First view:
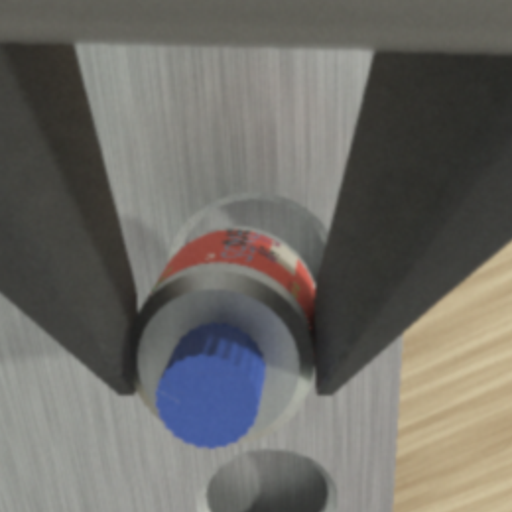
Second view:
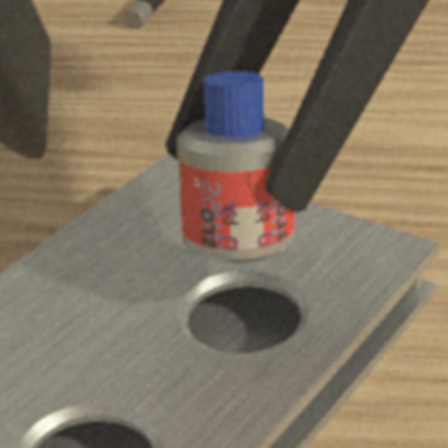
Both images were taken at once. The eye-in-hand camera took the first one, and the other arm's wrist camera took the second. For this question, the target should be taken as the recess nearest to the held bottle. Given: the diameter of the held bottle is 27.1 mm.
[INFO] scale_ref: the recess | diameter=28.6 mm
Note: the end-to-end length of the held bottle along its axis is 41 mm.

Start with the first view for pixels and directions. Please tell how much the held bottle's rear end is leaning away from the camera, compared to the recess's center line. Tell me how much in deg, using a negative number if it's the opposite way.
-11
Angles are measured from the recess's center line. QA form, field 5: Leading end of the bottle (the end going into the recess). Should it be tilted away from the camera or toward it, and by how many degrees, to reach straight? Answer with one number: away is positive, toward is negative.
-11°
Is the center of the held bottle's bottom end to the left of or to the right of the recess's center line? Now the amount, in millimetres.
Left, 2.9 mm
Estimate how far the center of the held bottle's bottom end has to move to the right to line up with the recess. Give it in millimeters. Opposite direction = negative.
2.9
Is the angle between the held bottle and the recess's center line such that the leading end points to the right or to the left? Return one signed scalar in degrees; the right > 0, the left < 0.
6
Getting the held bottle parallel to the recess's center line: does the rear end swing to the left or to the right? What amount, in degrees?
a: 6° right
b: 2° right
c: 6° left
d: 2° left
a
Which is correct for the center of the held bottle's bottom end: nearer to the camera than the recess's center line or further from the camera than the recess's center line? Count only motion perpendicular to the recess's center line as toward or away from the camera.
Nearer
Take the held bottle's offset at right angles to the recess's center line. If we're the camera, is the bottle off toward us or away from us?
toward us
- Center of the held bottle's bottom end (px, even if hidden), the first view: (239, 301)
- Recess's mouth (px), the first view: (253, 275)
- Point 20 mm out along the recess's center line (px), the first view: (256, 329)
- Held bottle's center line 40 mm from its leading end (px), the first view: (207, 400)
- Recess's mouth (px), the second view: (243, 309)
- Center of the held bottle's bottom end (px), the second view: (238, 243)
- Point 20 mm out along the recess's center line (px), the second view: (238, 243)
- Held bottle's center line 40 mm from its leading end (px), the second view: (233, 82)
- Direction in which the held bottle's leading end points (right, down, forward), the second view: [0.01, 0.94, 0.35]
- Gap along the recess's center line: 16.7 mm
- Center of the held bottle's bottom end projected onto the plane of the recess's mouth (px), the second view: (242, 298)
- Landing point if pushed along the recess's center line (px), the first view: (237, 258)
